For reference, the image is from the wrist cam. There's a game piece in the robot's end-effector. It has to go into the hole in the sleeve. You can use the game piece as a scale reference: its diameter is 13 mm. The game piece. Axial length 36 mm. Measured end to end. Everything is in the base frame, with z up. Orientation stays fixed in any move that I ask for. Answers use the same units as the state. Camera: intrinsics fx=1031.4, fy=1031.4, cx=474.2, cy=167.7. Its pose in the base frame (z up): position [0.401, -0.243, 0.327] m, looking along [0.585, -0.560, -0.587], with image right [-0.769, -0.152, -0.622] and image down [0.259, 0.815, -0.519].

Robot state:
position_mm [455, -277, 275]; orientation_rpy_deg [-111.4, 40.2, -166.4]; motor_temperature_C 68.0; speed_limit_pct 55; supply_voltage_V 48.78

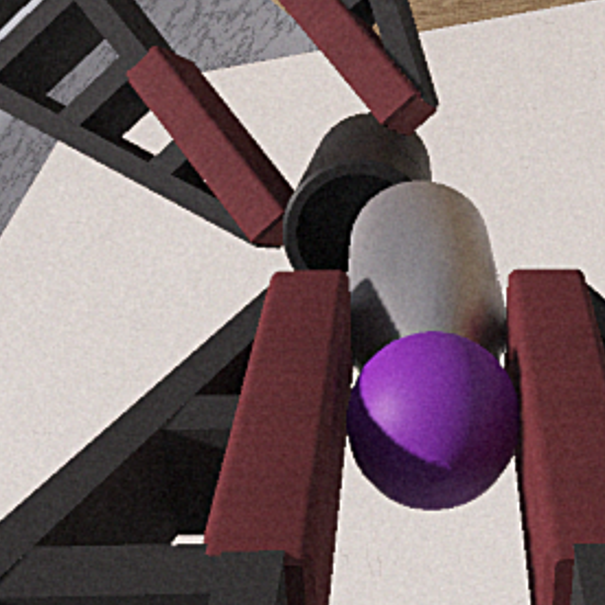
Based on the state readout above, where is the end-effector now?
[455, -277, 275]
